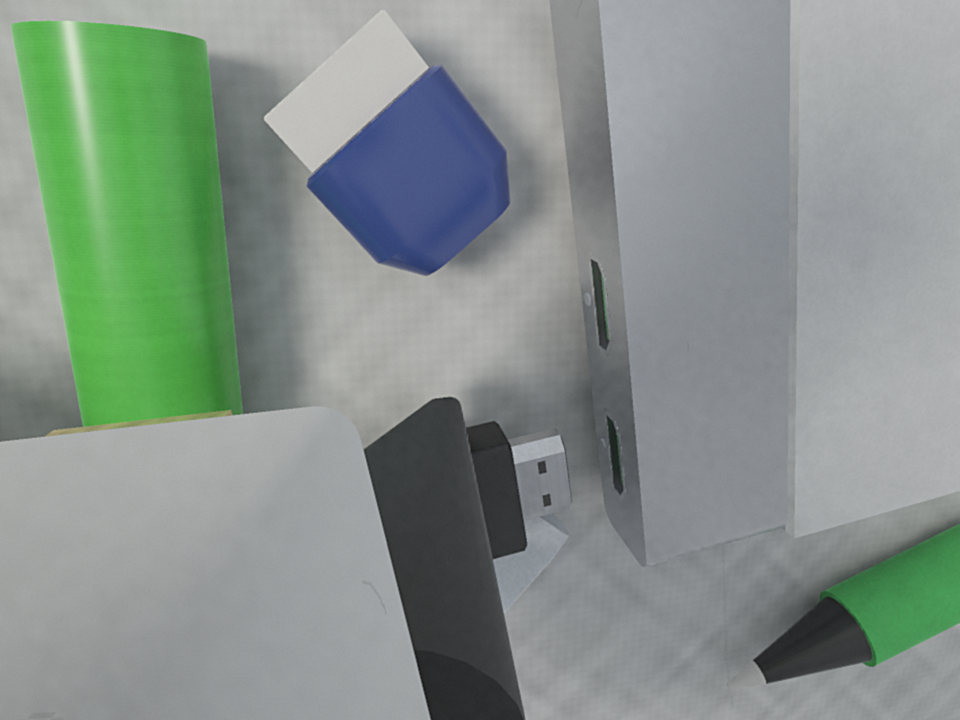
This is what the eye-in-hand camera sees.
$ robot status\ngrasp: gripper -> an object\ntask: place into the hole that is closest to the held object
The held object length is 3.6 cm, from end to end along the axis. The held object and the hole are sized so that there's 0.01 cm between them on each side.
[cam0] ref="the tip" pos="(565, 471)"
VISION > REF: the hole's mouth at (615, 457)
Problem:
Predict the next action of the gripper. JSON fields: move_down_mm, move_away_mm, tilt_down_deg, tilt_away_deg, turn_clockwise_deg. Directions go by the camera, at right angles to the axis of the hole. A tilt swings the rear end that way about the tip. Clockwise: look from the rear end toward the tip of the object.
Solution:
{"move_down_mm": 0.0, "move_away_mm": 0.0, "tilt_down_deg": 0, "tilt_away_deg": 0, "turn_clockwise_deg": 0}
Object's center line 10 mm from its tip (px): (507, 485)
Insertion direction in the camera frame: [0.97, -0.22, 0.15]
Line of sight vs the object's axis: 77°
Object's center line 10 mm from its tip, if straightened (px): (507, 485)
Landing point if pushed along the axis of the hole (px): (615, 458)
